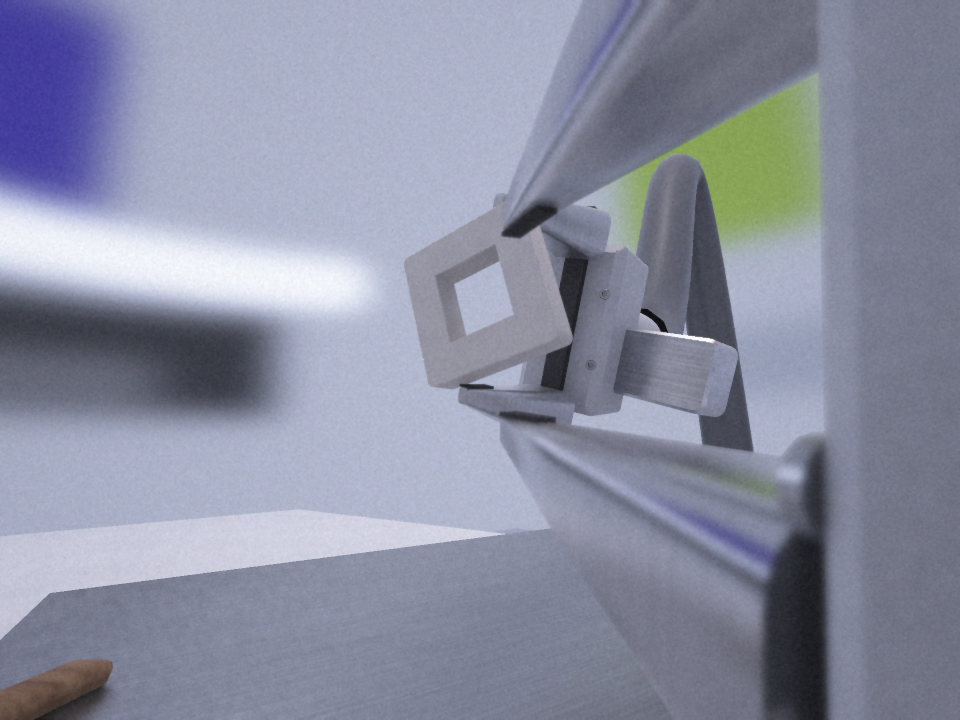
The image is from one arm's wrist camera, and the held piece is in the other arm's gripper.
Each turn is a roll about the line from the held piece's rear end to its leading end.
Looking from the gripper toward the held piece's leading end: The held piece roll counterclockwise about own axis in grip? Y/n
No

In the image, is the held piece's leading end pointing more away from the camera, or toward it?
Toward

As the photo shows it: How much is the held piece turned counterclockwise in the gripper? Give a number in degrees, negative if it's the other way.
30
